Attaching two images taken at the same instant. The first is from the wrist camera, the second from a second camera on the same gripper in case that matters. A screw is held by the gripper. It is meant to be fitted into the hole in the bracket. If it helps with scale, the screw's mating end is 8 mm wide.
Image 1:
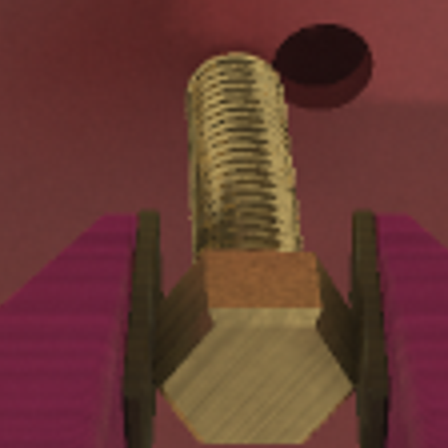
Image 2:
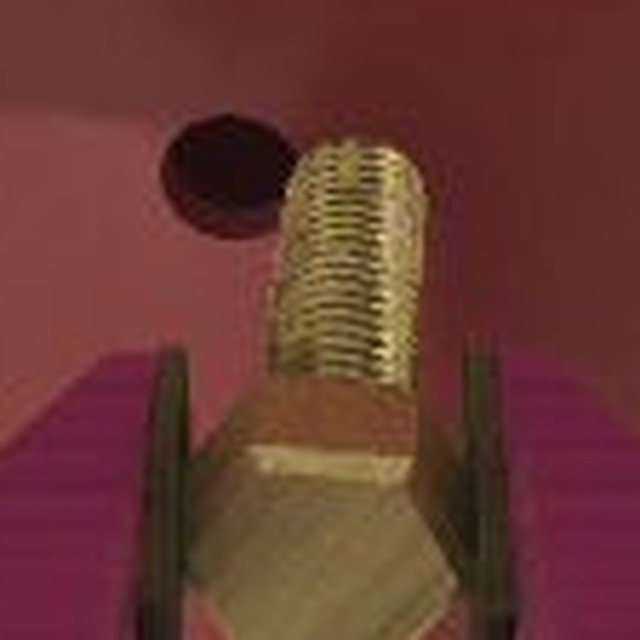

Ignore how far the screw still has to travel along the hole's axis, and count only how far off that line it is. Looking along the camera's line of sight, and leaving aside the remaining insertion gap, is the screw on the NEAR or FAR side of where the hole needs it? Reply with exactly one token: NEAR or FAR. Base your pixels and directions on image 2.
NEAR
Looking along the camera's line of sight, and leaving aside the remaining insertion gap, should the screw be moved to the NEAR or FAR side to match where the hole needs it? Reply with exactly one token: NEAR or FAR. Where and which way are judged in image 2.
FAR
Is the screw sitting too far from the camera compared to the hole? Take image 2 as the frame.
No
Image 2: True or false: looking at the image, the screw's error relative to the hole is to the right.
True
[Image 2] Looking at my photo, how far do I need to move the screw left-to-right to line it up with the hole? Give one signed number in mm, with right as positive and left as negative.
-7.2 mm
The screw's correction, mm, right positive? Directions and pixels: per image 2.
-7.2 mm
